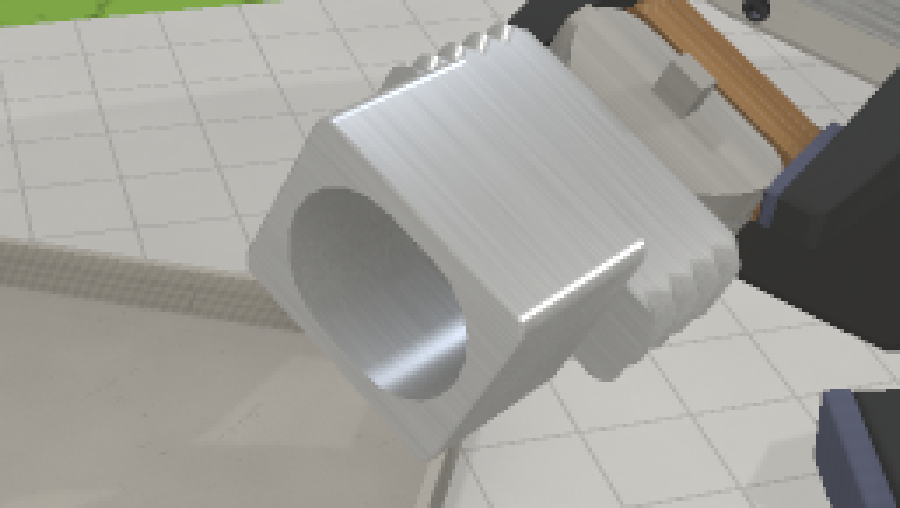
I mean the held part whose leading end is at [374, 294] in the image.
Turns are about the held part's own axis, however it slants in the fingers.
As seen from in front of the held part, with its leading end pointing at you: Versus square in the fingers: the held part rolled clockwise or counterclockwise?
Clockwise
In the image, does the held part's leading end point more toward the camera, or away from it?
Toward
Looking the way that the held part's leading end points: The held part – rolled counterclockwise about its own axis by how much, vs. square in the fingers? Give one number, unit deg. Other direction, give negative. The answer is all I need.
18.2
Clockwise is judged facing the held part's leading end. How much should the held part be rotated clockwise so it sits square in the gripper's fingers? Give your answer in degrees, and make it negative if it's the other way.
-18.2
